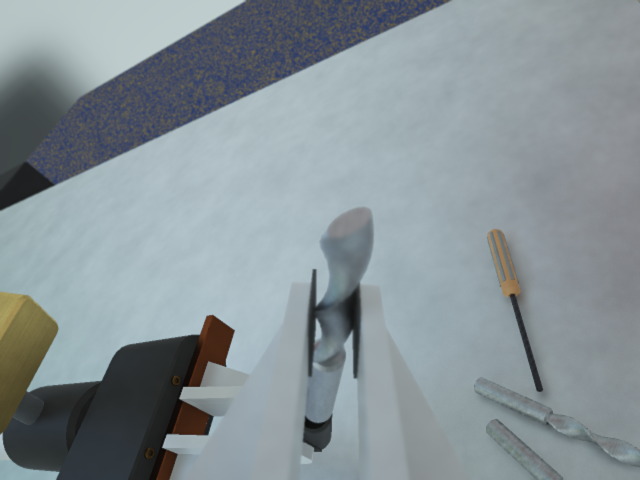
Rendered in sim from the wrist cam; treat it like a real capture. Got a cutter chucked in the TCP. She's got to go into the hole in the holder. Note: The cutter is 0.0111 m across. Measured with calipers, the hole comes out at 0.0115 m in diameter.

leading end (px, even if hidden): (317, 408)
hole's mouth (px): (313, 413)
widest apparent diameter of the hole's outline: 31 px
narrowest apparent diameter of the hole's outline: 30 px
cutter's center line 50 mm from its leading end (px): (328, 348)
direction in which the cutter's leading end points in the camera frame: [-0.06, 0.63, 0.77]
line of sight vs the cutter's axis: 19 degrees
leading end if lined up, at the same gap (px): (312, 407)
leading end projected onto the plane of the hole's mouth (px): (318, 414)

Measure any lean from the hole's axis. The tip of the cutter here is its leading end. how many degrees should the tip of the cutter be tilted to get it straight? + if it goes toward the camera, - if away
-2°

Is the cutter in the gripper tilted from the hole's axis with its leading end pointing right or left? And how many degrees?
left, 4 degrees

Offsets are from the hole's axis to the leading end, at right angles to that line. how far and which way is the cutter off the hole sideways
1.9 mm right

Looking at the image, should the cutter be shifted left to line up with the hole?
Yes
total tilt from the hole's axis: 5 degrees
